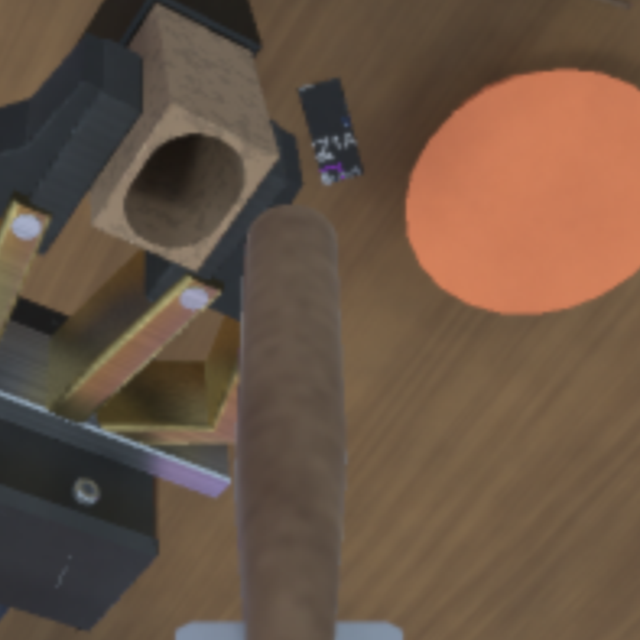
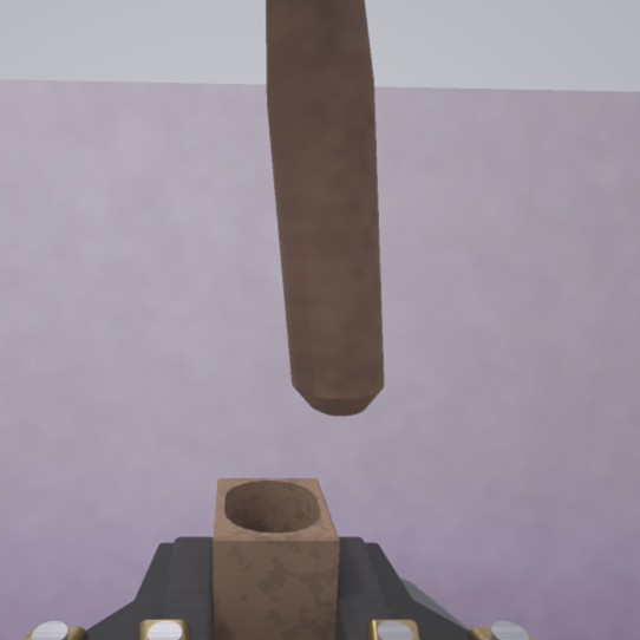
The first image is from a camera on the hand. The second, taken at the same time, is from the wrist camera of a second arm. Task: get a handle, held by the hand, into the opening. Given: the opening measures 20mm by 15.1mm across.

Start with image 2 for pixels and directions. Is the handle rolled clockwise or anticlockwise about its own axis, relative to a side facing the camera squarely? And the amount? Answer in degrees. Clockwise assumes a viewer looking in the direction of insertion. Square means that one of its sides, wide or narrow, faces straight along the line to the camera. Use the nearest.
36° anticlockwise
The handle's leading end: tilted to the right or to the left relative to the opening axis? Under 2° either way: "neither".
right
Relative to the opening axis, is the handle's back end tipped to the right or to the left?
left
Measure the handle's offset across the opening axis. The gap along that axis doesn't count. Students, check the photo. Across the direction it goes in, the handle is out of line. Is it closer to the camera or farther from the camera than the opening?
Farther
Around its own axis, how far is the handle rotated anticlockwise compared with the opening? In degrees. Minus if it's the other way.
27
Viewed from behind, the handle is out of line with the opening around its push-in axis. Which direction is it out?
Counterclockwise
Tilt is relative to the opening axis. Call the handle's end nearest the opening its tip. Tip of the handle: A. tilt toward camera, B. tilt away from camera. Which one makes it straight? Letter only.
A
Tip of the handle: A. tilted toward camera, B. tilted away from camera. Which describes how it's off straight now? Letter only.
B
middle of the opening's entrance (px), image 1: [184, 192]
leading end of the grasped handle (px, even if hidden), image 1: [289, 241]
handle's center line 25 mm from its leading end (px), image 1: [289, 352]
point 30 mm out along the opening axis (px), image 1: [203, 313]
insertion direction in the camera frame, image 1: [-0.14, -0.73, 0.67]
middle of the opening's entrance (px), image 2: [271, 504]
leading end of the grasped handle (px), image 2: [337, 406]
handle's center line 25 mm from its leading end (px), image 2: [328, 252]
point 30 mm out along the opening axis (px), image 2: [274, 316]
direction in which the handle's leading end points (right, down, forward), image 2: [0.12, 0.94, 0.33]
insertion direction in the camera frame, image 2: [0.00, 0.97, 0.26]
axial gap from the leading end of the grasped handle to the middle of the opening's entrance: 14.4 mm
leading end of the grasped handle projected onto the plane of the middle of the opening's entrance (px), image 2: [334, 487]
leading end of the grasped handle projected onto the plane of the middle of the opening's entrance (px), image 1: [275, 187]
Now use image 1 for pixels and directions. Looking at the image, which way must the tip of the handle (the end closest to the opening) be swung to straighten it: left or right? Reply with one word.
left
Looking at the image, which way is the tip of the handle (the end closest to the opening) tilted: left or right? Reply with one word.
right
